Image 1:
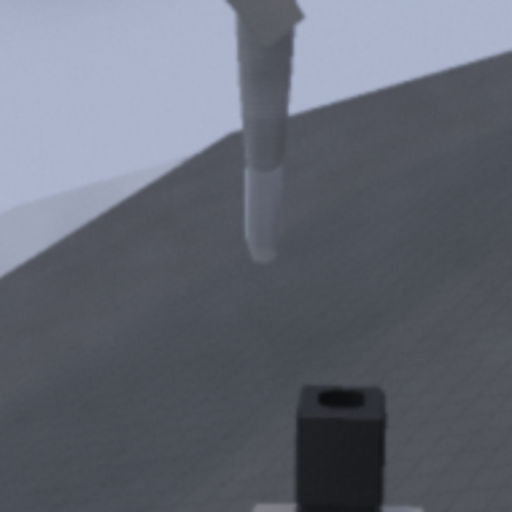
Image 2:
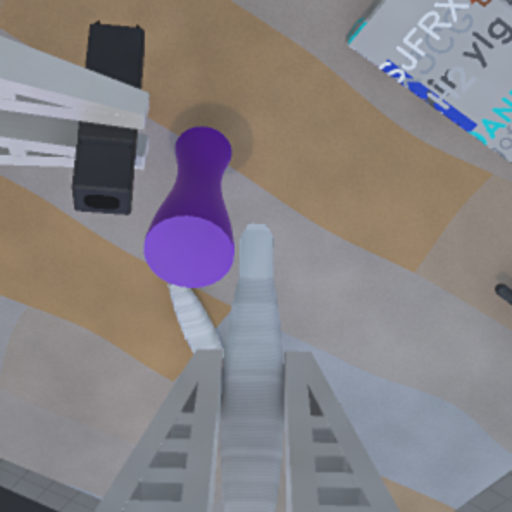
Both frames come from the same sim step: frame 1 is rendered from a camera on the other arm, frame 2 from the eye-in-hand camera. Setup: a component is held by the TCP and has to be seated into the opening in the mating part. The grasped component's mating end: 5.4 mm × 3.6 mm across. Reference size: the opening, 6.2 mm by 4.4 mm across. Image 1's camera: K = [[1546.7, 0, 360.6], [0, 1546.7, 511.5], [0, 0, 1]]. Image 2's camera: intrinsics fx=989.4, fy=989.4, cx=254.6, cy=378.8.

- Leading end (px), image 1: (262, 259)
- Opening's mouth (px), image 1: (341, 398)
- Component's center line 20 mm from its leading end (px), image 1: (264, 63)
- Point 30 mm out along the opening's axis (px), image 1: (350, 59)
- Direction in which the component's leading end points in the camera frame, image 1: [-0.03, 0.94, 0.34]
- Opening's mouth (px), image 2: (101, 202)
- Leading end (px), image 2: (257, 227)
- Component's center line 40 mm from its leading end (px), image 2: (250, 463)
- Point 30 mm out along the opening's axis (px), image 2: (86, 363)
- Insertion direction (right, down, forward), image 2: [0.02, -0.93, 0.38]
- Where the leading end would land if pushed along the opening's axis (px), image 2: (258, 186)
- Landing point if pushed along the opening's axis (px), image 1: (262, 331)

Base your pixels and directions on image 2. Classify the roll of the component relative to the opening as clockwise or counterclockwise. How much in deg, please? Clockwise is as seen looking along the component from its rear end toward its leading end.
Counterclockwise, 5°

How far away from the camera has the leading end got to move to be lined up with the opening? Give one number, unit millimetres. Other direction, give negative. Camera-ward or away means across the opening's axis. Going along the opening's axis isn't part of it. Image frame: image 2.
8.7

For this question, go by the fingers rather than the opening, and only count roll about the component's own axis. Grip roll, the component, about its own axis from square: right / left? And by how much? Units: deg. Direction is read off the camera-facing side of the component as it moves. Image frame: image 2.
0°

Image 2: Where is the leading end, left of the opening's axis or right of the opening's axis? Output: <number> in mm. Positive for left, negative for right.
-26.0

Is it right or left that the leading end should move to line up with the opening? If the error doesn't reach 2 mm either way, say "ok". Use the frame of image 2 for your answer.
Left
